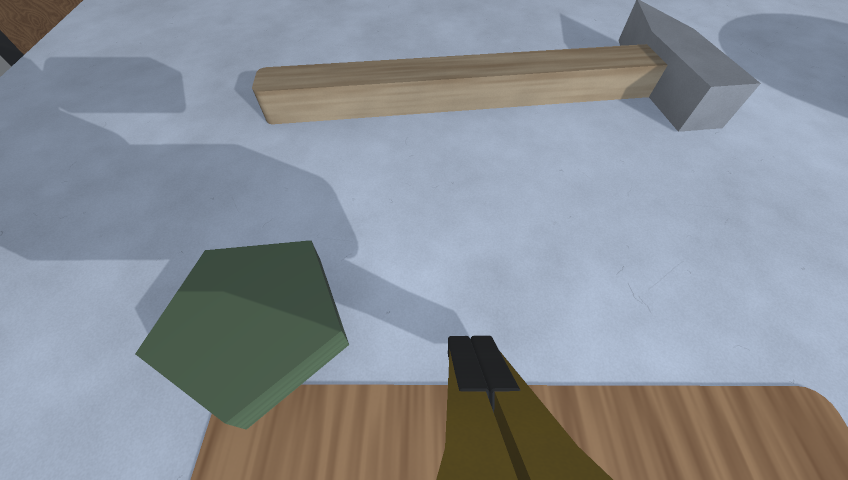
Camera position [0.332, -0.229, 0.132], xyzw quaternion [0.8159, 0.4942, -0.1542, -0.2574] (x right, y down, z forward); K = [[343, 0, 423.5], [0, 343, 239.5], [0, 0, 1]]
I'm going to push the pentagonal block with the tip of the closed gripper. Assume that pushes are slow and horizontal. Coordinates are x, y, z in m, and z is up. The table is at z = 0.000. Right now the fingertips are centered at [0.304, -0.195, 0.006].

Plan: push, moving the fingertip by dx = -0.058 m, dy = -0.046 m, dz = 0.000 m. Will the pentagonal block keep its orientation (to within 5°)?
No.

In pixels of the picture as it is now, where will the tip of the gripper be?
[302, 273]

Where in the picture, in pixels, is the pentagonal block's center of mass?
[254, 319]
